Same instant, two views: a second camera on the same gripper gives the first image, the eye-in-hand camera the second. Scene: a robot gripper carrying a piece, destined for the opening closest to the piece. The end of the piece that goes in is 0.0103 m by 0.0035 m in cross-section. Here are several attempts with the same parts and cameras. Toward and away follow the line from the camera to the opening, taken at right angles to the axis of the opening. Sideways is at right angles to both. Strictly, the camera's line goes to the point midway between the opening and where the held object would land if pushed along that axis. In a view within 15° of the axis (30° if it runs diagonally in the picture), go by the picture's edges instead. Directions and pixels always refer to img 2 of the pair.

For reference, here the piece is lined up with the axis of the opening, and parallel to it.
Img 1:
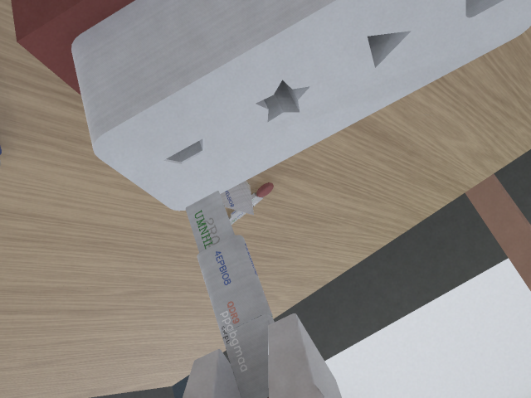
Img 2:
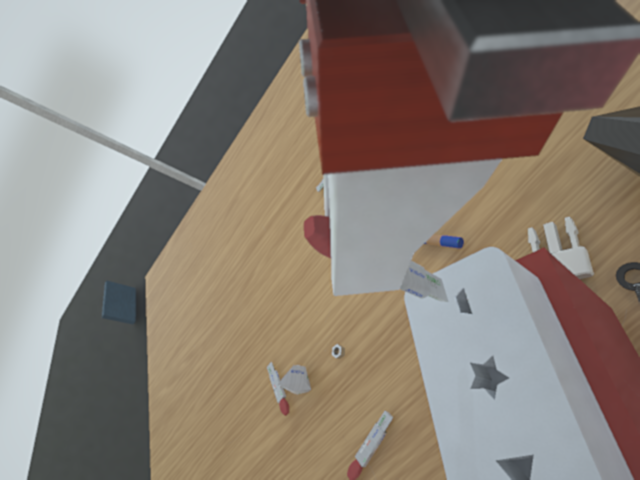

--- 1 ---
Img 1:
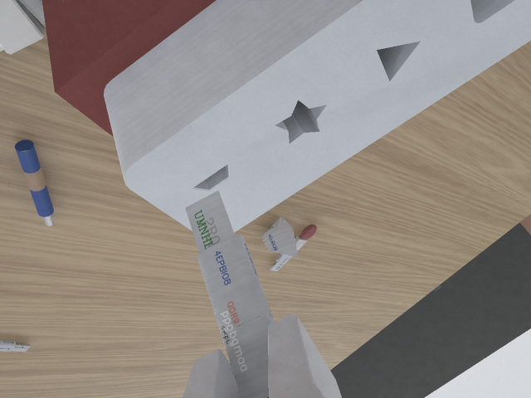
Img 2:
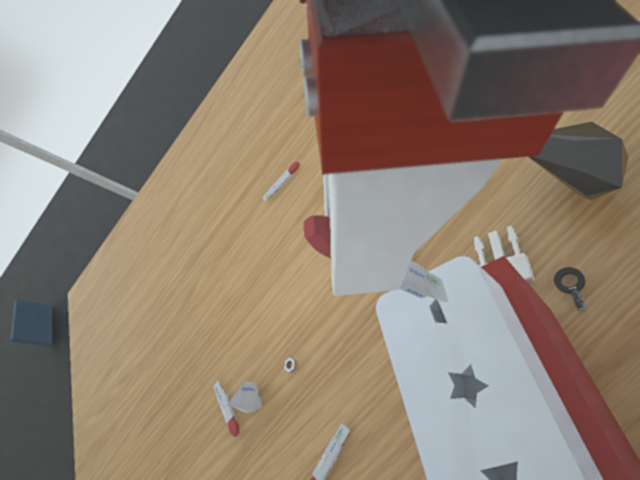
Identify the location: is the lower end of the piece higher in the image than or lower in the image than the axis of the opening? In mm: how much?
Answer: 8 mm higher
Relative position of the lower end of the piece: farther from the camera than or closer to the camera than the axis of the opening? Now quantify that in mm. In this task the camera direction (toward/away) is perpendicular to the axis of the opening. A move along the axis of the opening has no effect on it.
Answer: 3 mm closer
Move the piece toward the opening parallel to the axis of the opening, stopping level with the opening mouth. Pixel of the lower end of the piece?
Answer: (452, 299)
